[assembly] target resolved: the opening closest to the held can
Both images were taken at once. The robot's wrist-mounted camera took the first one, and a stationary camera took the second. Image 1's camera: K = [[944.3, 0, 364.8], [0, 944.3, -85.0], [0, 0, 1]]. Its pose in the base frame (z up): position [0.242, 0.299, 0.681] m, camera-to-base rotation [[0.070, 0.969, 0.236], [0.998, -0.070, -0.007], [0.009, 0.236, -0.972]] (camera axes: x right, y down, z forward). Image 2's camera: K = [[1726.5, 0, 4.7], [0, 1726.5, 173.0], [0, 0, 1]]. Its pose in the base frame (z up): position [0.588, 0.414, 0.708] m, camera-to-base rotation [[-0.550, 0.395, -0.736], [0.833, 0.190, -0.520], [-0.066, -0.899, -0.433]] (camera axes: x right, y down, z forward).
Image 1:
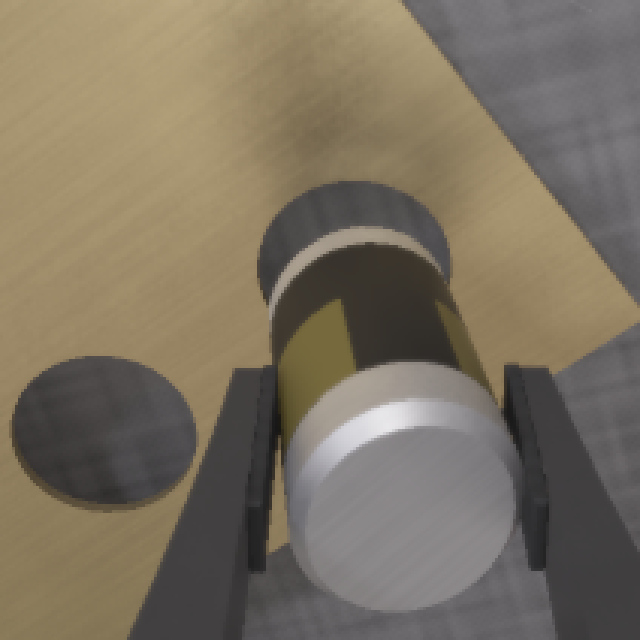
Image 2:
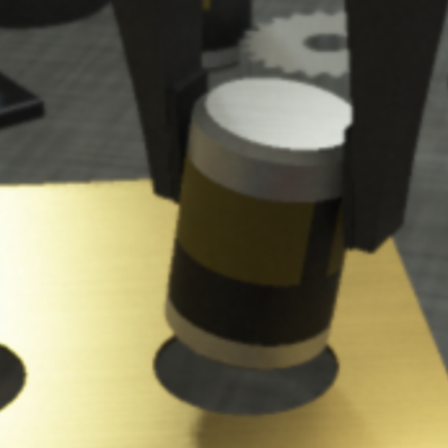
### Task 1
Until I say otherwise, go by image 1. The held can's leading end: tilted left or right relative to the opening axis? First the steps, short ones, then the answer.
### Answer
Leading end at (357, 303)
30 mm back along its center line: (390, 433)
If it were straight, that would be at (357, 443)
The difference has a component of 32.4 px right
At about 7.31 px/mm, that's 32.4 / 7.31 = 4.4 mm
Its rear end leans asin(4.4 / 30) = 8° that way, so its leading end points left
So: Left

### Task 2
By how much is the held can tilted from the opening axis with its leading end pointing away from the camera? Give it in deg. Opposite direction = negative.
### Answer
2

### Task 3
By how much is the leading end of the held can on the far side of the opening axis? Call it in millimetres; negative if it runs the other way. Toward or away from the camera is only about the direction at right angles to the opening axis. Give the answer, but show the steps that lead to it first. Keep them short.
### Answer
Image 1: leading end at (357, 303), opening at (354, 268)
Image 2: leading end at (244, 329), opening at (245, 363)
Let g be the gap along the axis, d the offset away from image 1's camera, and s the offset to the right in image 1
s ≈ 0.6 mm
In image 1 it looks 5.5 mm out along the axis: 0.56 g + 0.83 d = 5.5
In image 2 it looks 6.3 mm out along the axis: 0.85 g - 0.46 d - 0.27 s = 6.3
Solving: g = 8.2 mm, d = 1.1 mm
So: 1.1
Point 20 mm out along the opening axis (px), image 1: (353, 345)
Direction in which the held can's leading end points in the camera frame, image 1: [-0.16, -0.19, 0.97]
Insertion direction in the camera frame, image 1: [-0.01, -0.24, 0.97]
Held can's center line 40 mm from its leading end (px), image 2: (278, 136)
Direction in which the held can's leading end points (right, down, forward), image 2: [-0.08, 0.87, 0.48]
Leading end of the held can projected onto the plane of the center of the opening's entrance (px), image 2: (245, 367)
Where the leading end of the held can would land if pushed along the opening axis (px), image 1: (357, 273)
